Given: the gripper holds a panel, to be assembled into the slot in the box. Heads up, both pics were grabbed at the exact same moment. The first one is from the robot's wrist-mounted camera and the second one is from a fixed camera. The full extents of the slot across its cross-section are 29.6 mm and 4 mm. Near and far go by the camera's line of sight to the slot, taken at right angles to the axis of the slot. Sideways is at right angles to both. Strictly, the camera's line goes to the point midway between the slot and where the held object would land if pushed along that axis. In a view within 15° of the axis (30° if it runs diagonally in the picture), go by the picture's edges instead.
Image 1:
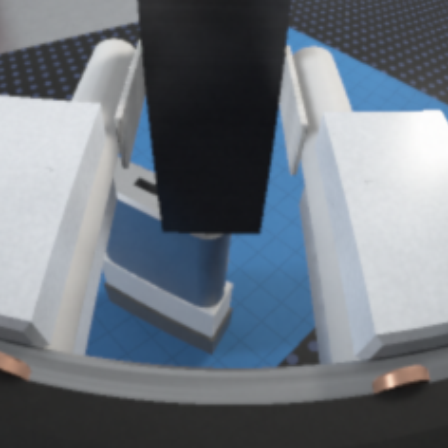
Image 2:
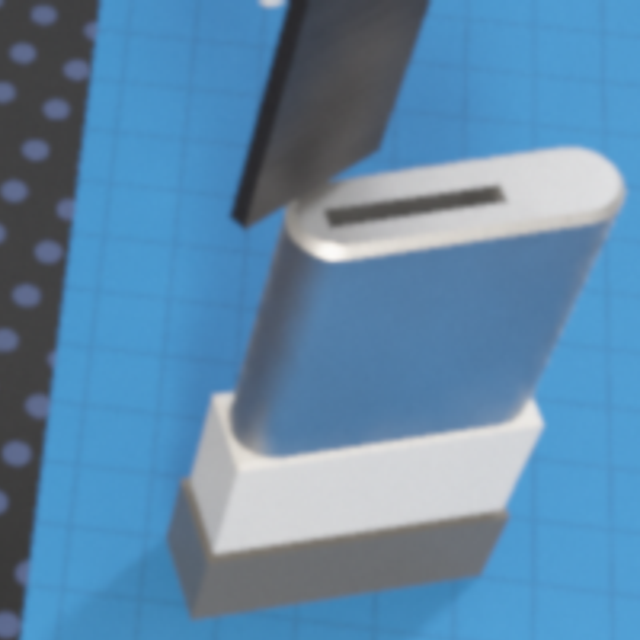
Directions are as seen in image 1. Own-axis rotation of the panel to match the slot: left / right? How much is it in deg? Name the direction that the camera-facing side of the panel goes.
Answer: 26° left
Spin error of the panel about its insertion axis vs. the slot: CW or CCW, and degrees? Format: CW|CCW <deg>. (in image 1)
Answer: CCW 26
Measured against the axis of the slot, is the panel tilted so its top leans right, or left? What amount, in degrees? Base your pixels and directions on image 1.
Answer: 1° left
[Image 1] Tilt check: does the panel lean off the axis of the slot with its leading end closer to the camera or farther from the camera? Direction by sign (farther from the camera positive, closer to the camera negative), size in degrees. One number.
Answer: 0
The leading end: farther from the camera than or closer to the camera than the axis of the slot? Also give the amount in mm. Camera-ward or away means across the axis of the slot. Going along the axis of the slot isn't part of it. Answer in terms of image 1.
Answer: 13.7 mm closer
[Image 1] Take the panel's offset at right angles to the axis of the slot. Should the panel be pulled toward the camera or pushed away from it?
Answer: pushed
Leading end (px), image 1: (211, 229)
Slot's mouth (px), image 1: (173, 198)
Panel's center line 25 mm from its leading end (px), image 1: (212, 176)
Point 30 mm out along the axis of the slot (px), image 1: (170, 132)
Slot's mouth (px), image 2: (415, 205)
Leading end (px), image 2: (304, 184)
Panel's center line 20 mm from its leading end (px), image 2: (333, 92)
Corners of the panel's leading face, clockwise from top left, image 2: (228, 217), (363, 137), (379, 151), (244, 231)
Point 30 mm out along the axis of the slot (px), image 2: (464, 67)
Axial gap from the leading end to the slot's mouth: 1.8 mm
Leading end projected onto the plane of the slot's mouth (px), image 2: (302, 192)
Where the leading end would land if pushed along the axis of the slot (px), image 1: (211, 232)
